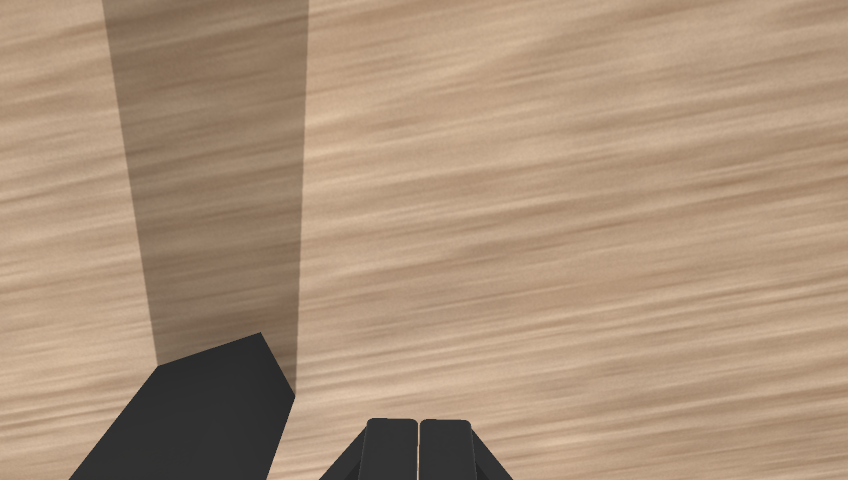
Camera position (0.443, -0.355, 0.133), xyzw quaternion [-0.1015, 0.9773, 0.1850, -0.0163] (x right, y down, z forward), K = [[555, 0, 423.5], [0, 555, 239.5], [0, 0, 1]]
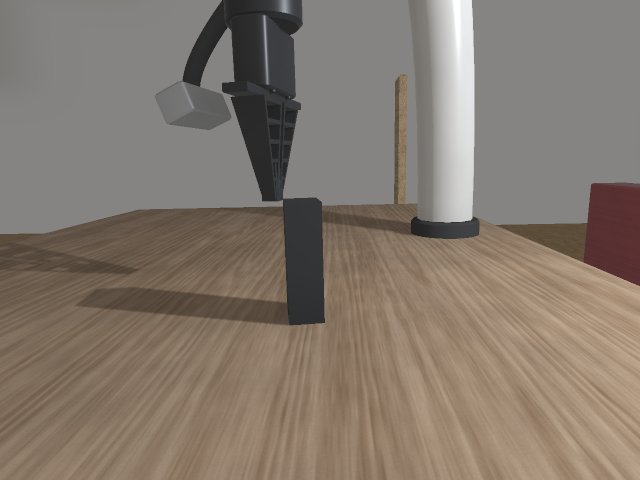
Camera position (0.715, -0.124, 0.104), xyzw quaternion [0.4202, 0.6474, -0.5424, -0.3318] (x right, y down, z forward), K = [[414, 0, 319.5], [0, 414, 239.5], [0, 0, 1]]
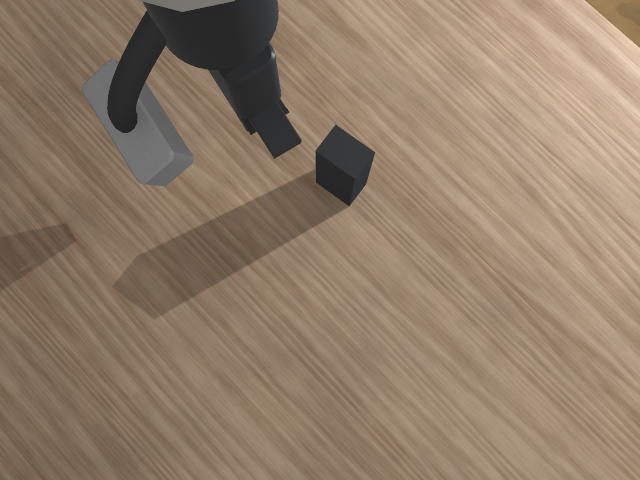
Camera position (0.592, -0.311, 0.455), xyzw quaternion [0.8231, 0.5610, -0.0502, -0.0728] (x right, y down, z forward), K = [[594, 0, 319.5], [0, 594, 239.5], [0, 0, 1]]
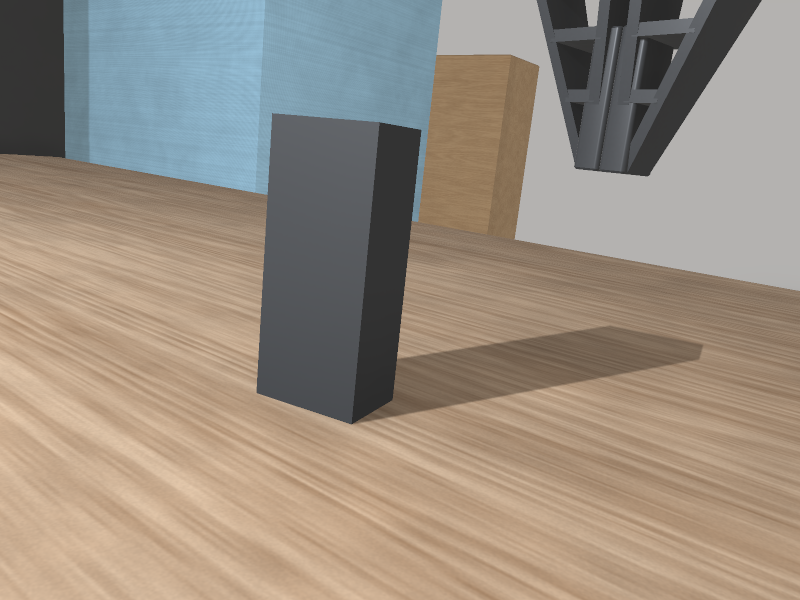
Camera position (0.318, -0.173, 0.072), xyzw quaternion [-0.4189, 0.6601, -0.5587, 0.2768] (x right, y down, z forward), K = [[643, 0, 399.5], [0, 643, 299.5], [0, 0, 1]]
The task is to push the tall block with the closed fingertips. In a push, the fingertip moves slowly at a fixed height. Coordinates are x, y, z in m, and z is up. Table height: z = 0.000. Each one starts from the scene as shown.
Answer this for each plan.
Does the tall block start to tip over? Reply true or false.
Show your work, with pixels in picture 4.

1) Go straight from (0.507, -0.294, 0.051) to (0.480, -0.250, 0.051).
Center of mass: (336, 265)
Path: (423, 217) to (342, 224)
The push is 0.051 m up, and the edge of the base is 0.011 m past the center of mass.
Tipping takes table friction over about 0.2, and most tables have more.
Answer: true

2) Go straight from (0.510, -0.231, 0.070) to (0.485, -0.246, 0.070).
Center of mass: (336, 265)
Path: (245, 142) to (327, 151)
The push is 0.070 m up, and the edge of the base is 0.016 m past the center of mass.
Tipping takes table friction over about 0.2, and most tables have more.
Answer: true
